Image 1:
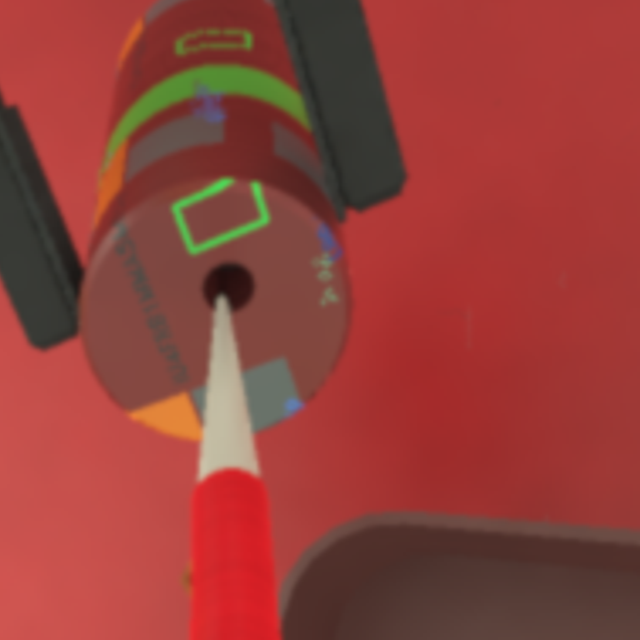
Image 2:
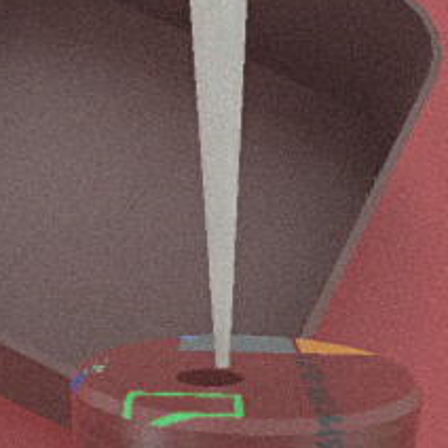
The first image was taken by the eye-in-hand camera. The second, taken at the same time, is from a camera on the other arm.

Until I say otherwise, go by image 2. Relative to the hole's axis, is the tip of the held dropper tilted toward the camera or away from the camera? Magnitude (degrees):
Away, 6°

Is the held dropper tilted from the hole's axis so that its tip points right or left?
Right

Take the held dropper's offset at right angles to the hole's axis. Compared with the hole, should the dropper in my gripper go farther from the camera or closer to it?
It should go closer to the camera.

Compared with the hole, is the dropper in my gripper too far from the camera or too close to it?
It's too far from the camera.

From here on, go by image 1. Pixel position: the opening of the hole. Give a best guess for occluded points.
[228, 288]

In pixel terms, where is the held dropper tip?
[221, 301]

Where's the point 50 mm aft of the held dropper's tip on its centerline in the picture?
[228, 482]

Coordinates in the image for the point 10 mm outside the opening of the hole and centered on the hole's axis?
[228, 324]

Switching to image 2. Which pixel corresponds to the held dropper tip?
[222, 365]

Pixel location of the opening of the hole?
[209, 377]

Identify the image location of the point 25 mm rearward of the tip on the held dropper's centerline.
[219, 104]

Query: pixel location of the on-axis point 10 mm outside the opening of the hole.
[213, 281]

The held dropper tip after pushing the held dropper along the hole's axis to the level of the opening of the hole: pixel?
[222, 375]

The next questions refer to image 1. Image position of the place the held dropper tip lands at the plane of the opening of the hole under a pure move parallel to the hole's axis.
[221, 298]

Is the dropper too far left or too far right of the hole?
left
